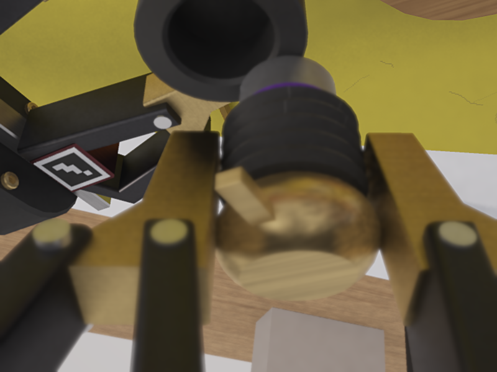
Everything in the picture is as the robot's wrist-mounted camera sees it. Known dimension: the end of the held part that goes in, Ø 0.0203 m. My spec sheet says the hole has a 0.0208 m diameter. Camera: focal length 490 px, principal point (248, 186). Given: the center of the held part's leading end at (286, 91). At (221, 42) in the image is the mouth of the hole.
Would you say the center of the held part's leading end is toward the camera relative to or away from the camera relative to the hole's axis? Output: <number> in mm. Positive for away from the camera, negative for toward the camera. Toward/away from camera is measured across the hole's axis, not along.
12.9
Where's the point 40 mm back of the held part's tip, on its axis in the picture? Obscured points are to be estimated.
(297, 260)
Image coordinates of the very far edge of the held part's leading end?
(285, 121)
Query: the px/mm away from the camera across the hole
4.2
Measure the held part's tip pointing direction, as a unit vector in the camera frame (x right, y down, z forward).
[0.00, -0.82, 0.57]
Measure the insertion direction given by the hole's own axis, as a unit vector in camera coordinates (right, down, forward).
[0.00, -0.82, 0.57]
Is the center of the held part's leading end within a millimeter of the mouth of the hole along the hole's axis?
yes
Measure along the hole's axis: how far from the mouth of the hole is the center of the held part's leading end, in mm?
0.2 mm
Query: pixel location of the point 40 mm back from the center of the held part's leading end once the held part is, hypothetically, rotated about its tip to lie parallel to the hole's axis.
(297, 260)
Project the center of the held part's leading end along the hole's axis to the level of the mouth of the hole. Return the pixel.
(286, 90)
